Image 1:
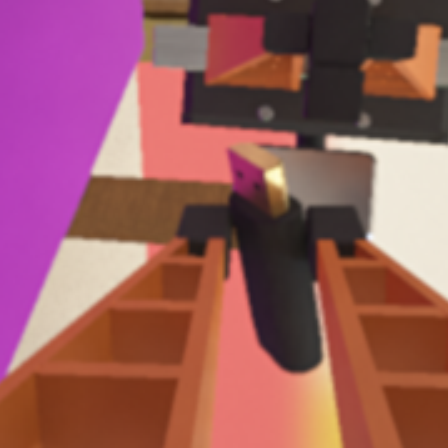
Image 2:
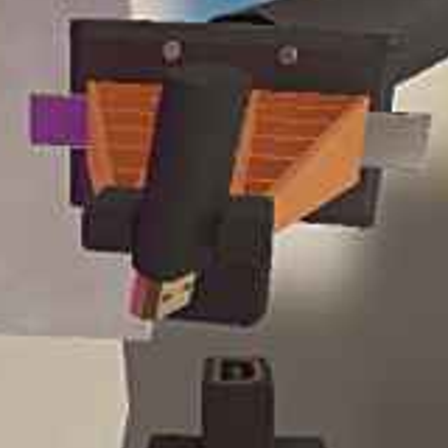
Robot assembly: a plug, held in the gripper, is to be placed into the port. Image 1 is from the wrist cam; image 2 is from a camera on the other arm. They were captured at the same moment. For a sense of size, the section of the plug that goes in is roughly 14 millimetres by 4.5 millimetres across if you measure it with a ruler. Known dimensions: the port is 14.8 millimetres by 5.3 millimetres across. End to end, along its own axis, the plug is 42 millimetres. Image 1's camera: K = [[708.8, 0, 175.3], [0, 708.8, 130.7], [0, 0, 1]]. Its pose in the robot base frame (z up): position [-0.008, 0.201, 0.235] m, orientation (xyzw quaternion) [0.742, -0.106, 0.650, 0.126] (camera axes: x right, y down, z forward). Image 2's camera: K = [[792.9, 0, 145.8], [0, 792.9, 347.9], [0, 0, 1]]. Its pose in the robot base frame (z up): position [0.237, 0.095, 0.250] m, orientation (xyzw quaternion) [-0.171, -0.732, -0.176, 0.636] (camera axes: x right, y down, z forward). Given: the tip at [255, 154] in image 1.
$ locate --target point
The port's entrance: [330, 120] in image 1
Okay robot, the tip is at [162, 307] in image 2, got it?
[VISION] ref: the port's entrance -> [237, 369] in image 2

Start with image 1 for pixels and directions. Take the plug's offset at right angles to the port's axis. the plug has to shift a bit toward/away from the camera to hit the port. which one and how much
away, 22.1 mm
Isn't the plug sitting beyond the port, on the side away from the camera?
No
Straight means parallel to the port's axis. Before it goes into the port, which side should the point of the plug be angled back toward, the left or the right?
It should be angled back toward the right.
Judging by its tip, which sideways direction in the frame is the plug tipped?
Left
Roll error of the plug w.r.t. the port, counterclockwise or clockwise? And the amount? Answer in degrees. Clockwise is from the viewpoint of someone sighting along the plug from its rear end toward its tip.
32 degrees clockwise
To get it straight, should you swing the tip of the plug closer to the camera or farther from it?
farther
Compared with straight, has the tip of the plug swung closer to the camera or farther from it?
closer
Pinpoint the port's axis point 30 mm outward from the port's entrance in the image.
[317, 268]
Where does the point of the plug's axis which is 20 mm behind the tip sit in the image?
[272, 251]
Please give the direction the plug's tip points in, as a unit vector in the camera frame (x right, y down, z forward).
[-0.20, -0.91, -0.37]
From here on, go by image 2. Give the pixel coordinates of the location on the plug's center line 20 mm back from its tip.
[182, 206]
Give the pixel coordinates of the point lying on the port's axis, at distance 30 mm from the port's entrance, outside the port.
[238, 171]
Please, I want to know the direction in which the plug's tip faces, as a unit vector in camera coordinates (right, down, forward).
[-0.16, 0.81, 0.56]
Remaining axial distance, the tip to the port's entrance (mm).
6.5 mm
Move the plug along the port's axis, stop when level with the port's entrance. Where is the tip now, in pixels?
[163, 342]
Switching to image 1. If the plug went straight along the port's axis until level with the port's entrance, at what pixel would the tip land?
[258, 116]
